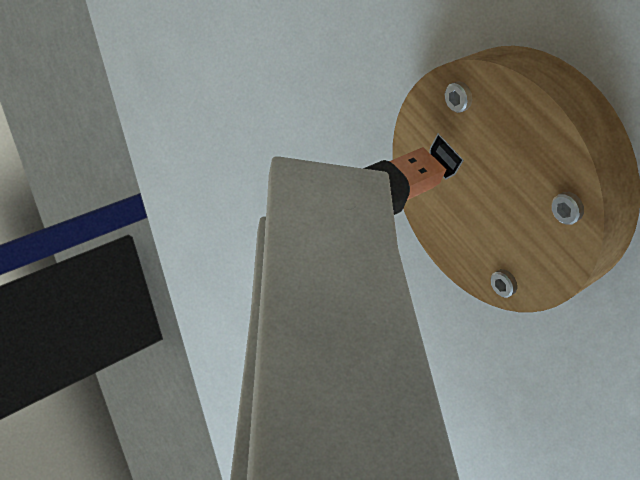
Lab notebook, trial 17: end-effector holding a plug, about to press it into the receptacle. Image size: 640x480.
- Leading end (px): (430, 169)
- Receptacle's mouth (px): (443, 158)
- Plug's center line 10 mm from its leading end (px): (398, 183)
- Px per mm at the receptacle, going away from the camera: 2.9
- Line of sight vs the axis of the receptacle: 48 degrees
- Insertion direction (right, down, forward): [0.78, -0.37, 0.51]
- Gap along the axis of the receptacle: 7.2 mm
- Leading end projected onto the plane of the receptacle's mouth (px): (451, 159)
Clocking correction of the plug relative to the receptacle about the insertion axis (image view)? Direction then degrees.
CW 5 deg
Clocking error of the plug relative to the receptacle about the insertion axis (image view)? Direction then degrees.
CCW 5 deg
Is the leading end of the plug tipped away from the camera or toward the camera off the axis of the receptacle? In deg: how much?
0 degrees
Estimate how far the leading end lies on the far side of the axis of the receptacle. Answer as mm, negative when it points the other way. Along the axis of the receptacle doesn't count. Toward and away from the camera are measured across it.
-2.3
